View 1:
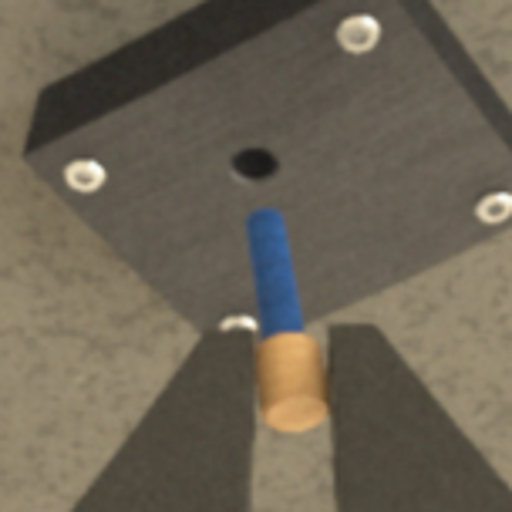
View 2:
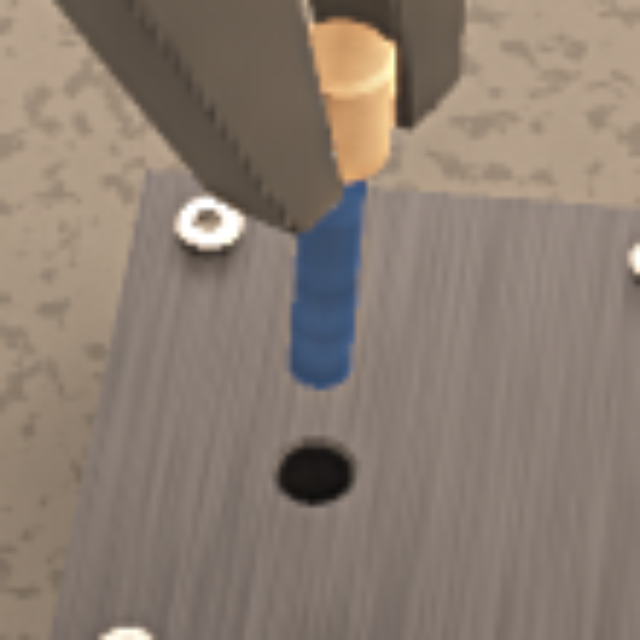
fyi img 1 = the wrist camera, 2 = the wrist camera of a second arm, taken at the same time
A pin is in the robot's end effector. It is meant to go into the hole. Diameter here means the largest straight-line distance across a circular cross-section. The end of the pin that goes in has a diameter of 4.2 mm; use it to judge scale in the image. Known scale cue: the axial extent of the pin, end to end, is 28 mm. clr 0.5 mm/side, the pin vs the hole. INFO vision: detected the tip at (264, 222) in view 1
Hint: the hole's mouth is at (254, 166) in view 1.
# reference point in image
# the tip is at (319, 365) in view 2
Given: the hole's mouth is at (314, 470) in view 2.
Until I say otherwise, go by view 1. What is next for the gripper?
Tilt the pin's tail end 6° left, pivoting on its tip. Move the pin 1 mm left. Then guide it straight in.

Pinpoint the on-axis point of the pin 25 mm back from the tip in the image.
(293, 392)

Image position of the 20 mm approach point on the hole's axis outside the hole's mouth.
(252, 286)

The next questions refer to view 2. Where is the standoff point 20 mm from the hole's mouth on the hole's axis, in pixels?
(307, 282)

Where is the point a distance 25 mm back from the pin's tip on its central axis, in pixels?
(340, 85)

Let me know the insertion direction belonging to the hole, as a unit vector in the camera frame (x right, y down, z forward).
[0.05, 0.60, 0.80]

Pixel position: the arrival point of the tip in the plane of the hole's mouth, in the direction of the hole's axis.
(323, 457)

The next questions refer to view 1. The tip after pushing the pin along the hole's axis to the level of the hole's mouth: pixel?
(264, 164)

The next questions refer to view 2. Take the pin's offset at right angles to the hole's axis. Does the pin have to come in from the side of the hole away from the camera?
Yes

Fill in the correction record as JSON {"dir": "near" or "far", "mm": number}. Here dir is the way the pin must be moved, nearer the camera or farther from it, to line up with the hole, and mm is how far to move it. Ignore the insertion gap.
{"dir": "near", "mm": 1}
